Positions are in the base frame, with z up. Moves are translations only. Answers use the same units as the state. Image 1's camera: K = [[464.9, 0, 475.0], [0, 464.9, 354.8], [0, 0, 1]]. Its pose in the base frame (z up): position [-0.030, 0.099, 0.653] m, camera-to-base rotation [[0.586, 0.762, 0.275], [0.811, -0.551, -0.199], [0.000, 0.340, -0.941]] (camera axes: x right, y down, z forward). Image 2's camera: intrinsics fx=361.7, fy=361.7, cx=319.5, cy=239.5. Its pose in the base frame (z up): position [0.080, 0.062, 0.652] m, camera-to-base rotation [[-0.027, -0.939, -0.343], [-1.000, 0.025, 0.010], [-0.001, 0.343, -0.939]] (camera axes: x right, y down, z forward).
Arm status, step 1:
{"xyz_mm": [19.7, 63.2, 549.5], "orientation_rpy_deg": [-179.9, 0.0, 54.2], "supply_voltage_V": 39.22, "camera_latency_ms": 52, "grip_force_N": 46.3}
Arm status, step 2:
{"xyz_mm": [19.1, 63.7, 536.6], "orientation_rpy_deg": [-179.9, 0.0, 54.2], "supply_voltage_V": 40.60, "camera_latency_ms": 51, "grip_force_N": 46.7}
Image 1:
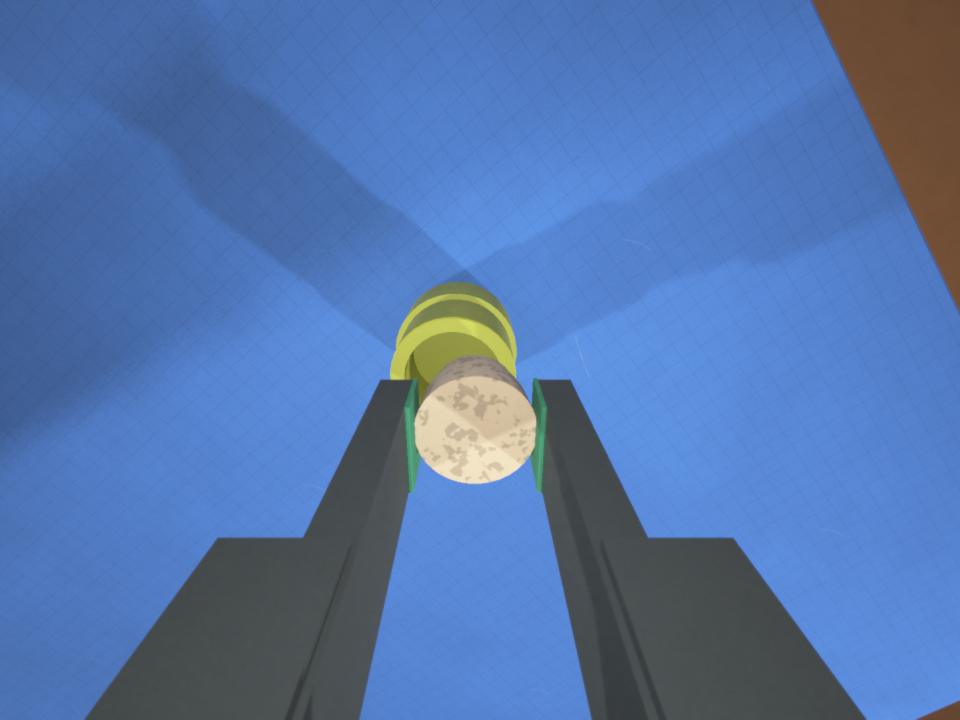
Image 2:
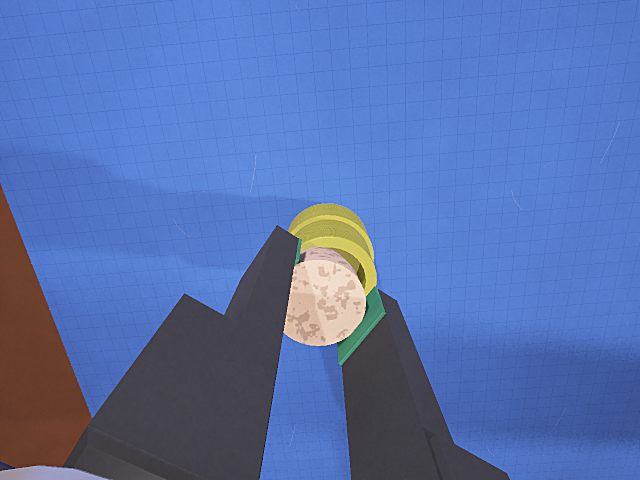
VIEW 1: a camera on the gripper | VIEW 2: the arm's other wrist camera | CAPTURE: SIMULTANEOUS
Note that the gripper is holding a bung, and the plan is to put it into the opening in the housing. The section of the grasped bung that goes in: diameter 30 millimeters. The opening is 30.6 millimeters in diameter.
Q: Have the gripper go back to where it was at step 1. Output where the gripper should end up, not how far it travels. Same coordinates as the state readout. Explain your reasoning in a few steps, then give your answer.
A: Now at [19.1, 63.7, 536.6]
Move by [0.6, -0.5, 12.9]
x: 19.1 + 0.6 = 19.7
y: 63.7 - 0.5 = 63.2
z: 536.6 + 12.9 = 549.5
So: [19.7, 63.2, 549.5]
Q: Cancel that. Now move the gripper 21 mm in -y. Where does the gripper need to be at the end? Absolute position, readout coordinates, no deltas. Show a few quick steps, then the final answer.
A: Now at [19.1, 63.7, 536.6]
Move by [0.0, -21.0, 0.0]
x: 19.1 + 0.0 = 19.1
y: 63.7 - 21.0 = 42.7
z: 536.6 + 0.0 = 536.6
So: [19.1, 42.7, 536.6]
